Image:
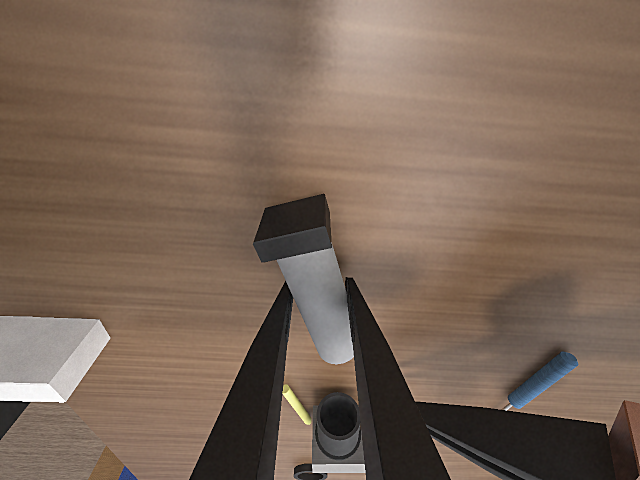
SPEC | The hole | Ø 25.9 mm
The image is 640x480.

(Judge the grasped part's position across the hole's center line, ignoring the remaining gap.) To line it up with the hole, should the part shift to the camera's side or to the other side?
the camera's side
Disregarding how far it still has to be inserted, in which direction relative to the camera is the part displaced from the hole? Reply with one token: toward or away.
away
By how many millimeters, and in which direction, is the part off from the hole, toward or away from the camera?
3.2 mm away from the camera
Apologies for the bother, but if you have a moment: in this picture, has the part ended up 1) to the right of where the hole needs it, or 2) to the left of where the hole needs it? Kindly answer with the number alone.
2
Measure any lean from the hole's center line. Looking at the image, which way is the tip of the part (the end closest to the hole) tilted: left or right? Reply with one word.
right
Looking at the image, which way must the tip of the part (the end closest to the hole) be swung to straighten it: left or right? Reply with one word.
left
